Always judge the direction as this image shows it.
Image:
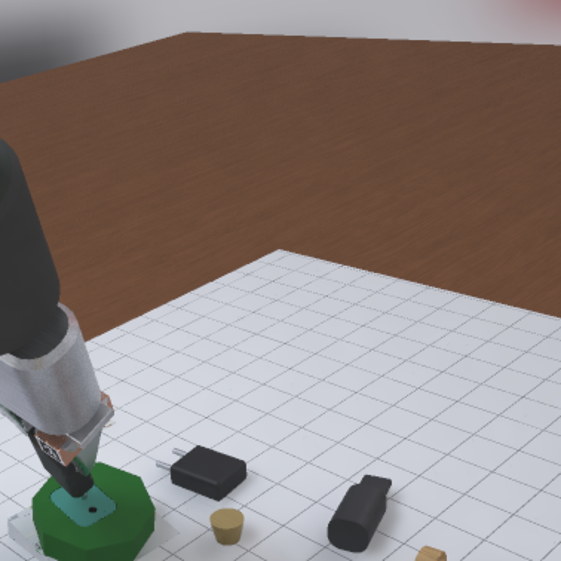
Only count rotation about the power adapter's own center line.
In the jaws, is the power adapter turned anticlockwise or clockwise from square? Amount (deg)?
10° clockwise
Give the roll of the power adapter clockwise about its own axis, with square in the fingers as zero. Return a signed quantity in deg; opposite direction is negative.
10
